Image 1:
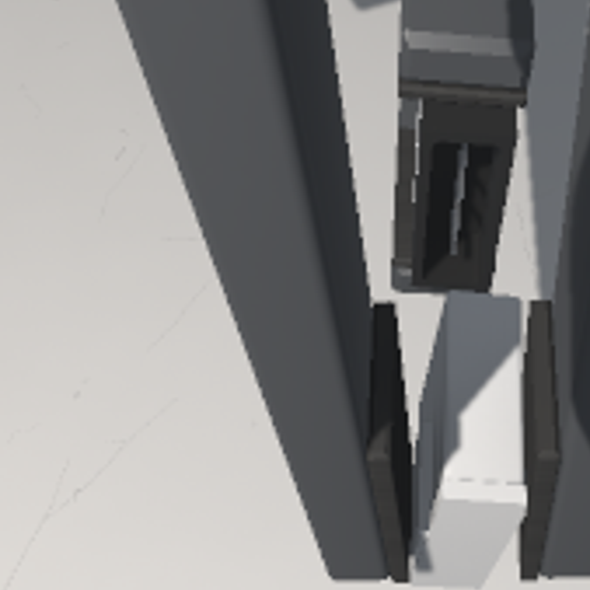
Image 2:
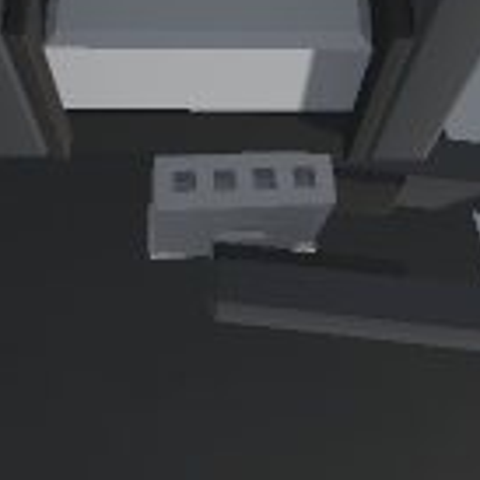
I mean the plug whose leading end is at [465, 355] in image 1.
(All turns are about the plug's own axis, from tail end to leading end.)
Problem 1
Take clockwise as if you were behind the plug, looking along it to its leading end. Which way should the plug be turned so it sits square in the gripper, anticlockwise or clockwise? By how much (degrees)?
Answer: 10° anticlockwise
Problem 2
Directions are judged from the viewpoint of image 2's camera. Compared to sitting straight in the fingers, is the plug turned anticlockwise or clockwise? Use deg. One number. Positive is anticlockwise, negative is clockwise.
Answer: 10
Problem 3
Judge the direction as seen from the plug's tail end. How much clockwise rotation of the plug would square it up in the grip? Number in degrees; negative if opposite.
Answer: -10
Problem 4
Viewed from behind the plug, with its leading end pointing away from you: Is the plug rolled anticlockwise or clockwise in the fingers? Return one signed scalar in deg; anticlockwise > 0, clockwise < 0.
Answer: -10
